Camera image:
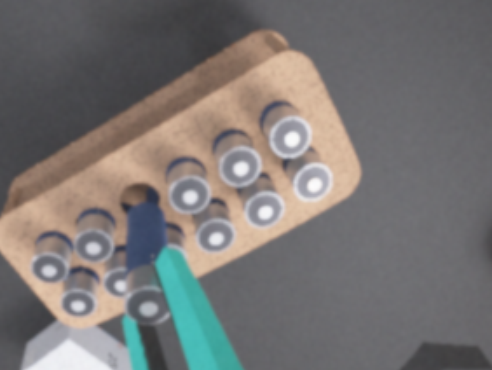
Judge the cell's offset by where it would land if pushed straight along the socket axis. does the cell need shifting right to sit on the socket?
no

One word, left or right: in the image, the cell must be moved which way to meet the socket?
left

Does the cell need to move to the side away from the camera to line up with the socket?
No
